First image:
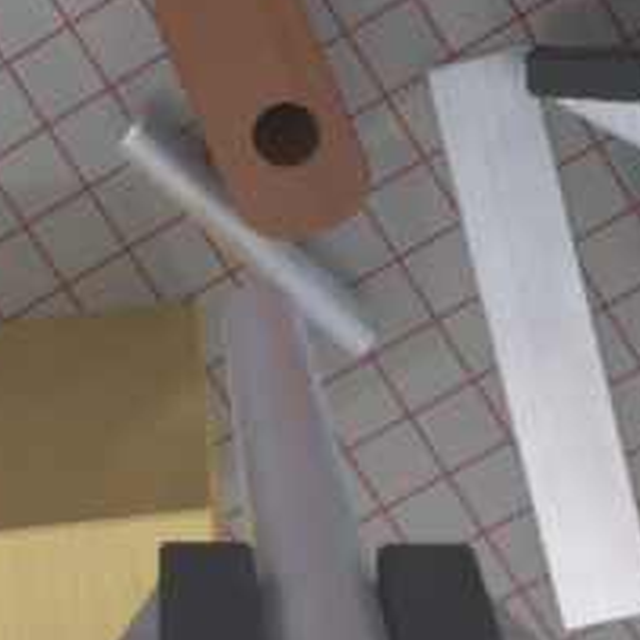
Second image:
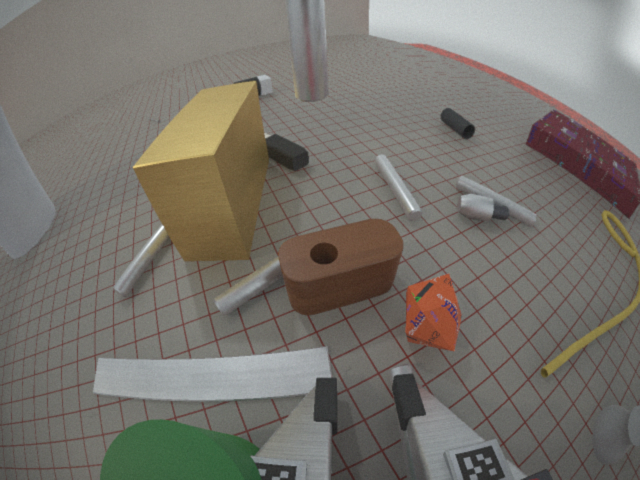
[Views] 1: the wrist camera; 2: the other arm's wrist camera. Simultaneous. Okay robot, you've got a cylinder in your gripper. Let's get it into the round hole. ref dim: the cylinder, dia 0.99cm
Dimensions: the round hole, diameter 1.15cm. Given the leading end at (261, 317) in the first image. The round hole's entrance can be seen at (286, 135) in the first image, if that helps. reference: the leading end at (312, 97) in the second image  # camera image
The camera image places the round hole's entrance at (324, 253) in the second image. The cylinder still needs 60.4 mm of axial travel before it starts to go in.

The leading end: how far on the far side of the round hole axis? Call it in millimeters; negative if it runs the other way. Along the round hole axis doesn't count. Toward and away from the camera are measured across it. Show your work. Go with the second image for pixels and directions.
The second image: leading end at (312, 97), round hole at (324, 253)
The first image: leading end at (261, 317), round hole at (286, 135)
Let g be the gap along the axis, d the offset away from the second image's camera, and s the offset to the right in the second image
s ≈ -1.1 mm
In the second image it looks 45.6 mm out along the axis: 0.63 g + 0.78 d + 0.01 s = 45.6
In the first image it looks -9.9 mm across the axis (right is positive): -0.98 d + 0.17 s = -9.9
Solving: g = 60.1 mm, d = 9.9 mm
Answer: 9.9

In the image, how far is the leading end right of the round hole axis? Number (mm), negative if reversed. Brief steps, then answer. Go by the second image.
Leading end at (312, 97), round hole at (324, 253)
Gap along the axis ≈ 60.4 mm
Pushed straight in, it lands at (320, 235)
Its miss has a component of 2.6 px left
Scale that way ≈ 2.4 px/mm
Offset = 2.6 / 2.4 = 1.1 mm
Answer: -1.1

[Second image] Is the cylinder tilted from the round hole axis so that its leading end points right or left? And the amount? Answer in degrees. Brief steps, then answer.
Leading end at (312, 97)
20 mm back along its center line: (307, 32)
If it were straight, that would be at (308, 32)
The difference has a component of 1.0 px left
At about 3.76 px/mm, that's 1.0 / 3.76 = 0.3 mm
Its tail end leans asin(0.3 / 20) = 1° that way, so its leading end points right
Answer: right, 1°

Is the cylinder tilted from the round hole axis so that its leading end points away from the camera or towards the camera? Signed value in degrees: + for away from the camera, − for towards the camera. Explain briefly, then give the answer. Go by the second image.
If it were straight, the cylinder would be seen about 70° from end-on
It's seen about 70° from end-on
Its tail end leans 70 - 70 = 0°
Answer: 0
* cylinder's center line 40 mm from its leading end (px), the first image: (304, 540)
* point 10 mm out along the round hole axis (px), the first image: (293, 155)
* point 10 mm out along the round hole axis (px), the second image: (323, 236)
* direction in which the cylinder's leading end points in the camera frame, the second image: [0.05, 0.66, 0.75]
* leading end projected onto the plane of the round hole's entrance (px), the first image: (229, 149)
